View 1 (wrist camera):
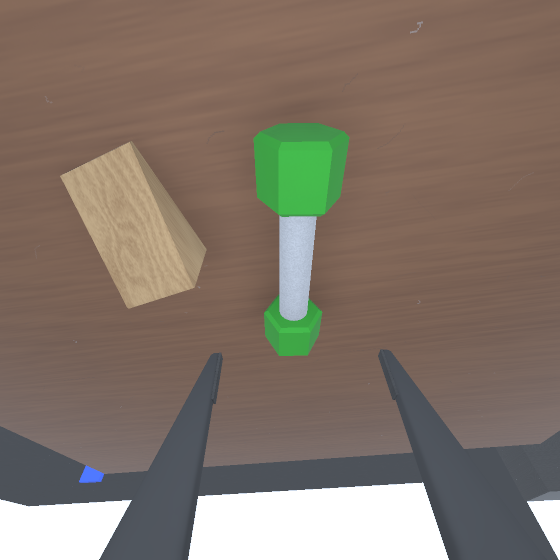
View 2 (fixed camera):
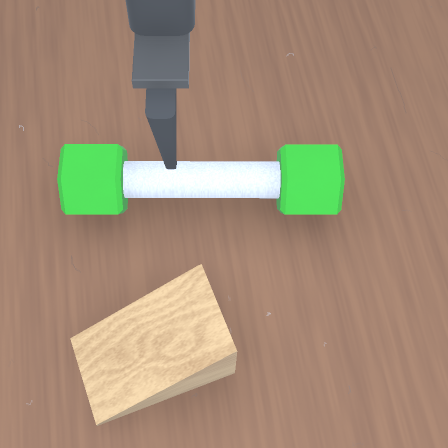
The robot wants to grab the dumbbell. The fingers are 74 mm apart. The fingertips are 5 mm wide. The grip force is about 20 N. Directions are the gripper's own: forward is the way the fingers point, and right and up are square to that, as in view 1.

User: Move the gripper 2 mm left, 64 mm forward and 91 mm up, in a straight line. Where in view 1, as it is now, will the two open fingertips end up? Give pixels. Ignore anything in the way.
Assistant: (206, 102) and (380, 100)

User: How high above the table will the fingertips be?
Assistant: 44 mm

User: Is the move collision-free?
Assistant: Yes

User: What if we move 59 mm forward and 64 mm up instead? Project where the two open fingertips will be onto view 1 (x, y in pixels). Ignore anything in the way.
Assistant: (219, 171) and (374, 169)

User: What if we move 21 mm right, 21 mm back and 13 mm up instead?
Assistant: (263, 383) and (456, 379)
